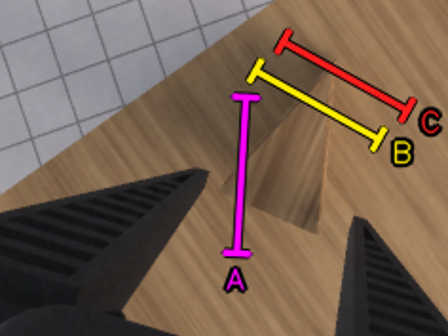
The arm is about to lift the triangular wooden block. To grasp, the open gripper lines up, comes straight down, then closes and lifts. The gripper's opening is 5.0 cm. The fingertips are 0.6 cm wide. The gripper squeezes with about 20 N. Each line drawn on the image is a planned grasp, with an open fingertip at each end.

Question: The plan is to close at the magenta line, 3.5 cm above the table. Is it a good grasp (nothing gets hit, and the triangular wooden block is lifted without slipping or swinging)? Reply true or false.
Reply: false
